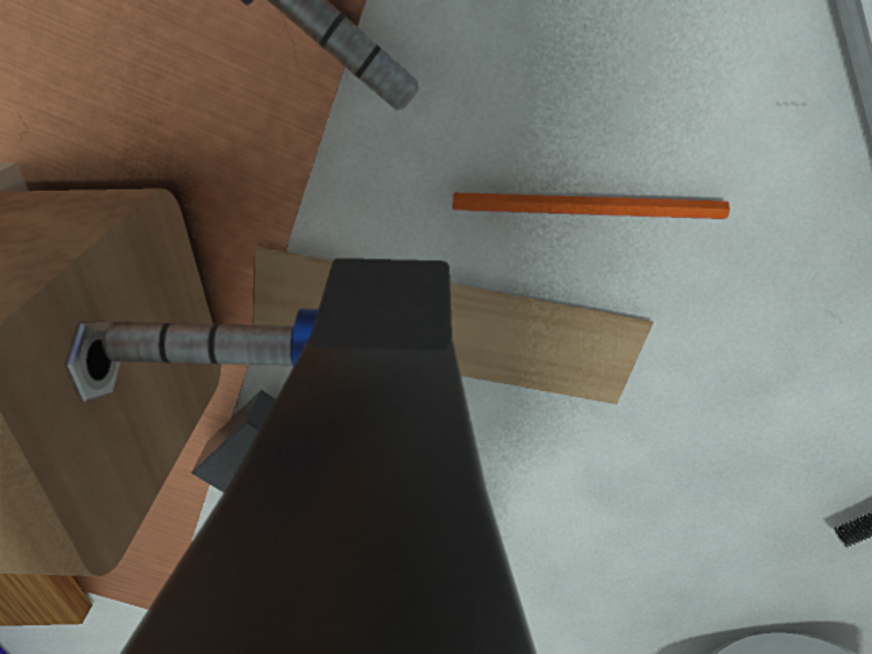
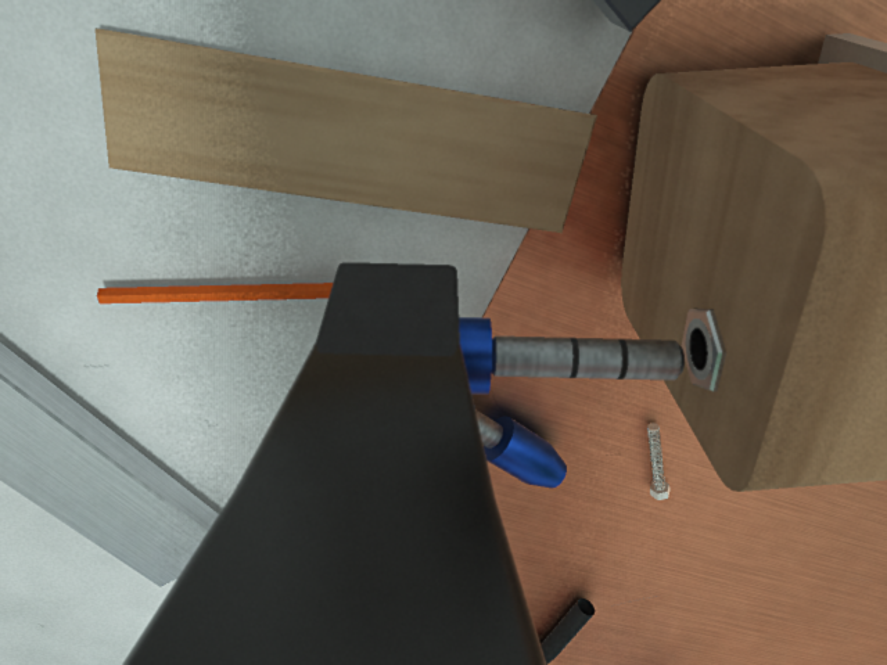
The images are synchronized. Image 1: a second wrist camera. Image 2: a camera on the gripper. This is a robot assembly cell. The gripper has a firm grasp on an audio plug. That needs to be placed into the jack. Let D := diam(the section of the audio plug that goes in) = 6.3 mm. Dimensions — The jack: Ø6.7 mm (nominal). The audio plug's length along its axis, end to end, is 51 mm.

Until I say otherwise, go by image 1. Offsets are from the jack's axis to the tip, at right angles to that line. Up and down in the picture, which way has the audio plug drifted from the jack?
Up

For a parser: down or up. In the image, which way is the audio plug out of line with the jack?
up

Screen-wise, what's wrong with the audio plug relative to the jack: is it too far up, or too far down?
It's too far up on the screen.

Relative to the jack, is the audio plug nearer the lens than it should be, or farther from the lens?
Nearer

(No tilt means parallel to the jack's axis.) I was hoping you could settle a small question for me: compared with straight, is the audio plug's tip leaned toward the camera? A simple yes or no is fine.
Yes
